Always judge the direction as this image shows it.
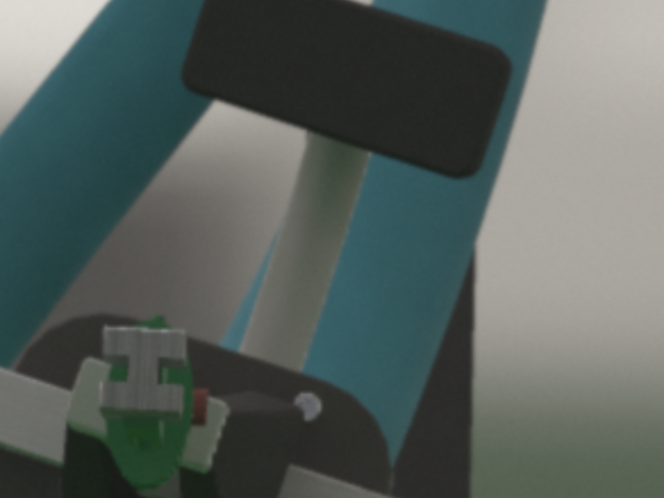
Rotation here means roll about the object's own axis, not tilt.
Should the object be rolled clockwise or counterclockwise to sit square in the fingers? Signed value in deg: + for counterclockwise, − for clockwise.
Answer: -16
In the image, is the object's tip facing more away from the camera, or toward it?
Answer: Toward
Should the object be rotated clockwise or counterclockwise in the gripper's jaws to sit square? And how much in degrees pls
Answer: Clockwise, 16°
